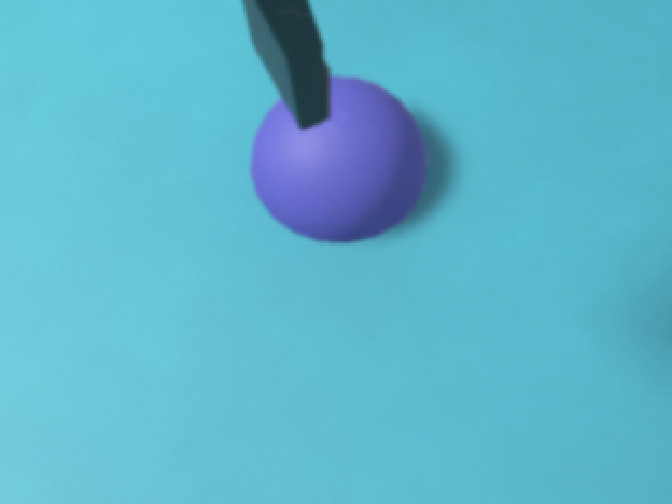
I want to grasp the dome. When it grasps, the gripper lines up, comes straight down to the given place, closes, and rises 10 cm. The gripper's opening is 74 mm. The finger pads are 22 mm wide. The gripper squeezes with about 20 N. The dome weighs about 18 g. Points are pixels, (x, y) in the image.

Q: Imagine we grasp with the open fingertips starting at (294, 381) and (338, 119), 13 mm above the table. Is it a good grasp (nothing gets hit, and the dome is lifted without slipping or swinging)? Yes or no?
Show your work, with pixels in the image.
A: Way in: a finger hits the dome at (344, 99).
Answer: No
